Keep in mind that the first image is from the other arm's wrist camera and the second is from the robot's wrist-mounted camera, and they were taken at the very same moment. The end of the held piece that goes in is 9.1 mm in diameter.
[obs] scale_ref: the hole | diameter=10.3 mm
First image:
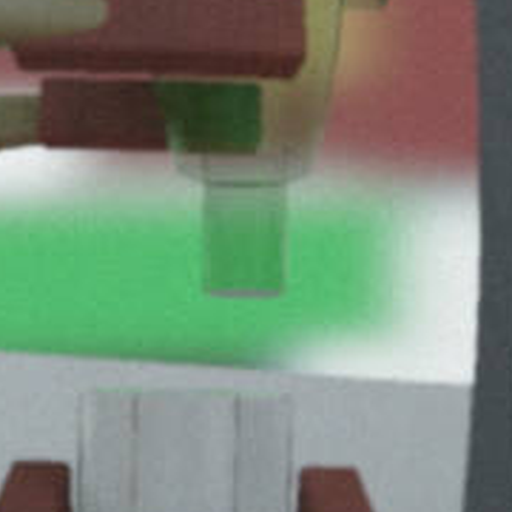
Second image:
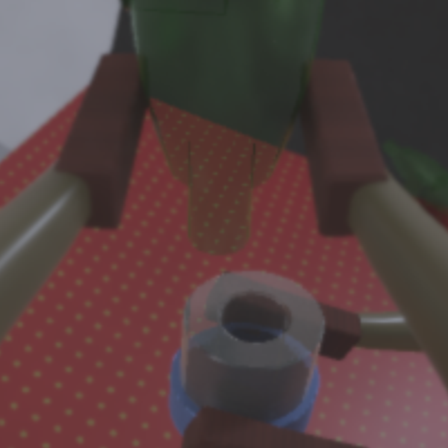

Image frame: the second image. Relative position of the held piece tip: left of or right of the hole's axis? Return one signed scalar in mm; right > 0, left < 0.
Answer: -7
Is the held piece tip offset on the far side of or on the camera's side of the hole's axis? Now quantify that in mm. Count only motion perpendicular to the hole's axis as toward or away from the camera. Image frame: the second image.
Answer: far side, 6 mm
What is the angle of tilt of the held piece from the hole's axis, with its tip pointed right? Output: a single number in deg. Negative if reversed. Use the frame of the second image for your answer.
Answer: 2
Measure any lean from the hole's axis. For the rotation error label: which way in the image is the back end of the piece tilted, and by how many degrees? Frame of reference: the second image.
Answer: Left, 2°
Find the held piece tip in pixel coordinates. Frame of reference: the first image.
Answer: (244, 294)
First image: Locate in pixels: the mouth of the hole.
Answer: (186, 391)
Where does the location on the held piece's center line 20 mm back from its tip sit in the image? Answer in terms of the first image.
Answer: (244, 116)
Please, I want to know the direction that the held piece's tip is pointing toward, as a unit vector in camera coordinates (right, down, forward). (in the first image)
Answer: [-0.02, 0.99, -0.10]
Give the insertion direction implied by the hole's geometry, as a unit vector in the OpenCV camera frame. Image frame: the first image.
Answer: [-0.02, 1.00, -0.06]
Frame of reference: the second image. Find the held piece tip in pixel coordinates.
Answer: (218, 236)
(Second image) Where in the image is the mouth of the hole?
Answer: (254, 316)
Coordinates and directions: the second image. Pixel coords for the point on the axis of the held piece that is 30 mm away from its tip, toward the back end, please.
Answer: (225, 57)
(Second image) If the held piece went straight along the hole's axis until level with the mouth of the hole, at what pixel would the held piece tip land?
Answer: (214, 284)
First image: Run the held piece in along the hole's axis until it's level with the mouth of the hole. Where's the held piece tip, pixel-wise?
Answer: (243, 391)
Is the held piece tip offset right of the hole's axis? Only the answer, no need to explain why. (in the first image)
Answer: yes
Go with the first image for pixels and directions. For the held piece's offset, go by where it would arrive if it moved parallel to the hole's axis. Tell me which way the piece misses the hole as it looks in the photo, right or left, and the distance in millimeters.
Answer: Right, 6 millimeters
